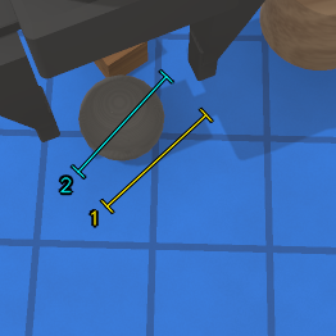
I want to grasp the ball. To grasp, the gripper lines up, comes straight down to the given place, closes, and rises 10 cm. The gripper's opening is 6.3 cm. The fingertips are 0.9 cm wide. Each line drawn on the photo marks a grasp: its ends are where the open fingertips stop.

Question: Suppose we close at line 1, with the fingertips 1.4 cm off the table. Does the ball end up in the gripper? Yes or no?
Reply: No
